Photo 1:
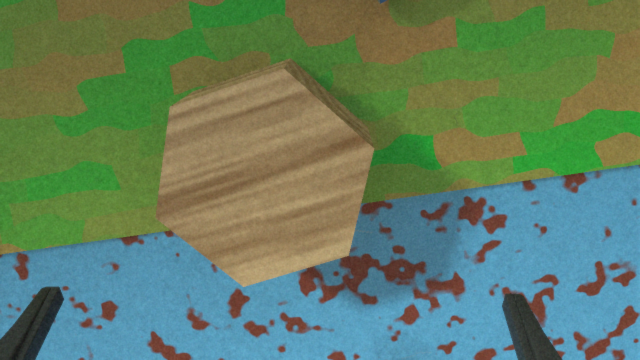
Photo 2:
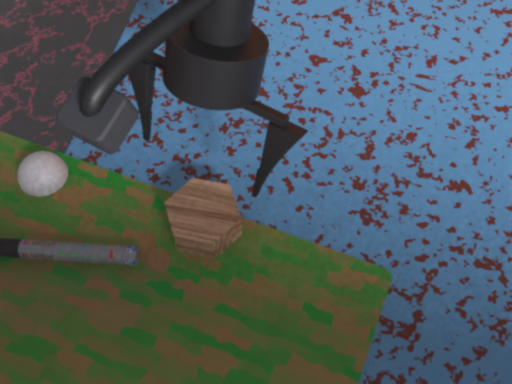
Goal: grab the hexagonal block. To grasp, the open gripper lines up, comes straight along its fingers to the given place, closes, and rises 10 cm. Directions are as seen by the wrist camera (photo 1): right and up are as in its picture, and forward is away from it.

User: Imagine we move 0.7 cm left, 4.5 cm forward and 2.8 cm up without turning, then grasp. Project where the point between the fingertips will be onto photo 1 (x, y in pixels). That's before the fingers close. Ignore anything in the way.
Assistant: [269, 174]

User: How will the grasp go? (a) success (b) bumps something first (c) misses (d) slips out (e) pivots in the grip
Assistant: a

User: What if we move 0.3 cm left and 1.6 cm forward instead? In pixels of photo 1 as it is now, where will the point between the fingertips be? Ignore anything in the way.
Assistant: [272, 283]

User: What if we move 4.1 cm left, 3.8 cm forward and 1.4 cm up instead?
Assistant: [151, 220]
